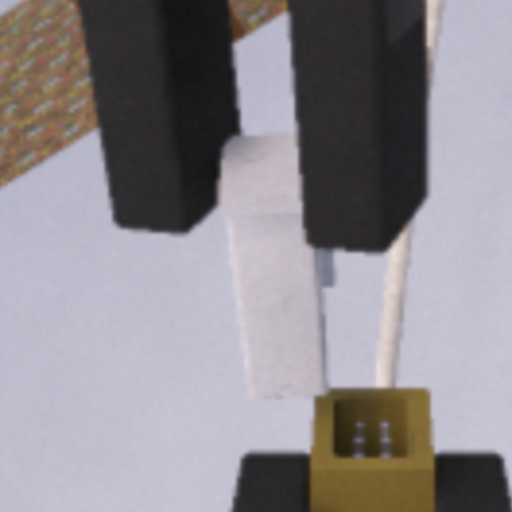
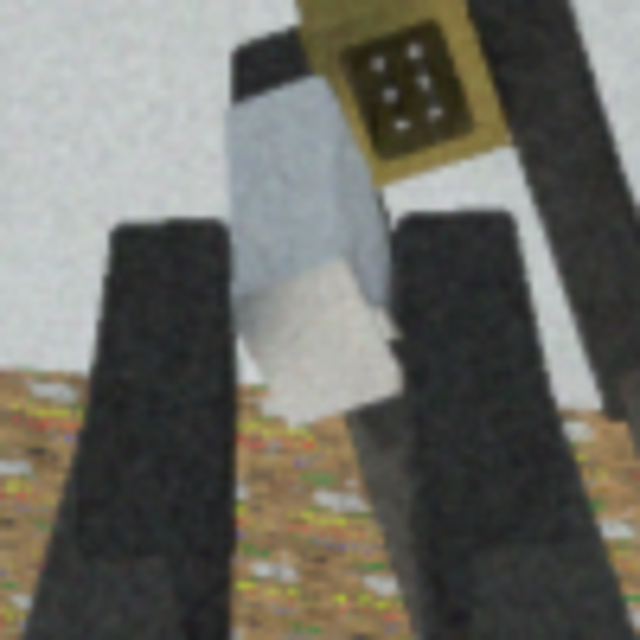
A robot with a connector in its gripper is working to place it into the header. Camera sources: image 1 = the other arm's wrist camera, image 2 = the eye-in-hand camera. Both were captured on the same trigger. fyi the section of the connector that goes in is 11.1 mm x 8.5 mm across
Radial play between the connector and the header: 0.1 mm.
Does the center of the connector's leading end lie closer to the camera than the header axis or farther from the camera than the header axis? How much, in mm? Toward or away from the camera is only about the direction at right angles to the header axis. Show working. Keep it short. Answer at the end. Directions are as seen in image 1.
Image 1: tip at [289, 368], header at [372, 426]
Image 2: tip at [298, 143], header at [407, 92]
Let g be the gap along the axis, d the offset away from image 1's camera, and s the offset to the right in image 1
s ≈ -9.0 mm
In image 1 it looks 6.3 mm out along the axis: 0.82 g + 0.57 d + 0.02 s = 6.3
In image 2 it looks 2.0 mm out along the axis: 0.48 g - 0.87 d - 0.14 s = 2.0
Solving: g = 6.1 mm, d = 2.5 mm
So: Farther, 2.5 mm
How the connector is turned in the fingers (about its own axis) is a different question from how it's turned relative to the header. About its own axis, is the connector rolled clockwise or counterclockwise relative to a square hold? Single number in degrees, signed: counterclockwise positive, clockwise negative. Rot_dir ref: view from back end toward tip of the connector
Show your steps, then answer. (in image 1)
Across its tip, its midline runs from [250, 371] to [327, 366]
Square in the fingers, that would run from [252, 362] to [325, 374]
So it's rolled about 21° counterclockwise
So: 21
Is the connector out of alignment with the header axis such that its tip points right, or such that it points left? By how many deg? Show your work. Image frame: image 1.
Tip at [289, 368]
20 mm back along its center line: [272, 205]
If it were straight, that would be at [281, 198]
The difference has a component of 8.2 px left
At about 10.13 px/mm, that's 8.2 / 10.13 = 0.8 mm
Its back end leans asin(0.8 / 20) = 2° that way, so its tip points right
So: Right, 2°
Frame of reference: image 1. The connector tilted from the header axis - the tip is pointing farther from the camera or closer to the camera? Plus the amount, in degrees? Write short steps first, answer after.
Tip at [289, 368]
20 mm back along its center line: [272, 205]
If it were straight, that would be at [281, 198]
The difference has a component of 6.7 px closer to the camera
At about 4.22 px/mm, that's 6.7 / 4.22 = 1.6 mm
Its back end leans asin(1.6 / 20) = 5° that way, so its tip points farther from the camera
So: Farther, 5°
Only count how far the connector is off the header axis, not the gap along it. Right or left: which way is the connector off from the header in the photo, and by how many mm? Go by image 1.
Left, 9.0 mm
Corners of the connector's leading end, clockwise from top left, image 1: [251, 341], [326, 336], [329, 397], [248, 402]
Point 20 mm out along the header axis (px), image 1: [372, 264]
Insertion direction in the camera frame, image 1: [0.00, 0.82, 0.57]
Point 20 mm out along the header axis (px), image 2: [436, 221]
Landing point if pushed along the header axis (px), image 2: [294, 106]
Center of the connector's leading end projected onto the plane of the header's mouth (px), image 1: [291, 415]
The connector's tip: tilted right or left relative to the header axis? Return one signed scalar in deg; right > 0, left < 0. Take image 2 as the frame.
1
